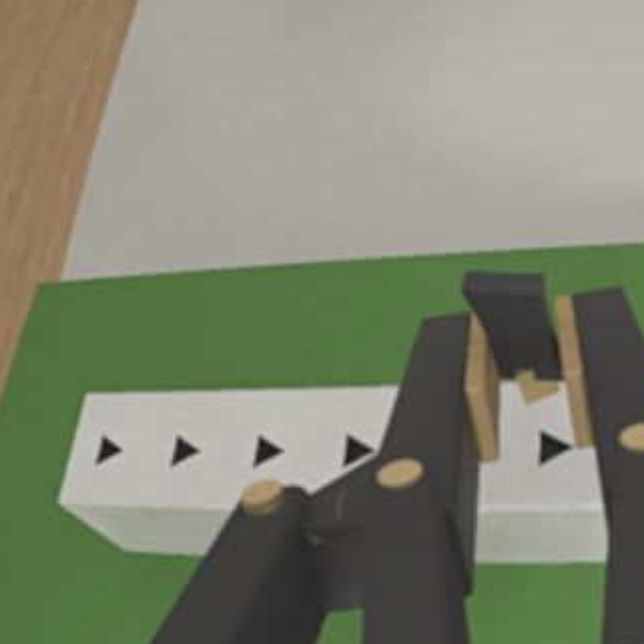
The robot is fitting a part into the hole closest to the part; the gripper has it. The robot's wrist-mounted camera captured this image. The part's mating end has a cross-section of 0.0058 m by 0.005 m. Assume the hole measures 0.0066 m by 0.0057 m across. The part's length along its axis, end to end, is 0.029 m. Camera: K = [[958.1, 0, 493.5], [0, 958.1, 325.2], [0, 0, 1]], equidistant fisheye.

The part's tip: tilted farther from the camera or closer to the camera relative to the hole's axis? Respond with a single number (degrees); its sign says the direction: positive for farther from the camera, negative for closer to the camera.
-1
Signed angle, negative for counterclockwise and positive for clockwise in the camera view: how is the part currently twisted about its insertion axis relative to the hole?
7°
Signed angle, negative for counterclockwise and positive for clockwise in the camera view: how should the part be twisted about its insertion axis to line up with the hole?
-7°
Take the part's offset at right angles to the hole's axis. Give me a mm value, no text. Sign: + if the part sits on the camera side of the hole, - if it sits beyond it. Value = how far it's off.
-5.0
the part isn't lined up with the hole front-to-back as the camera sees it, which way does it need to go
forward, toward the camera
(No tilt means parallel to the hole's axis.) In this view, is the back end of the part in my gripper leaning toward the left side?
Yes
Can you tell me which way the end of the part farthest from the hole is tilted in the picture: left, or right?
Left
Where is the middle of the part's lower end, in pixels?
(540, 390)
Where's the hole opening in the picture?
(551, 447)
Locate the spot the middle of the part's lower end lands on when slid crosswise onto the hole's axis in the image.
(543, 419)
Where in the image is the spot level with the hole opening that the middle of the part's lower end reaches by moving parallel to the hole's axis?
(548, 419)
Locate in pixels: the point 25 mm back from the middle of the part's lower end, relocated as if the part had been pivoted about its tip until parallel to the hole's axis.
(514, 301)
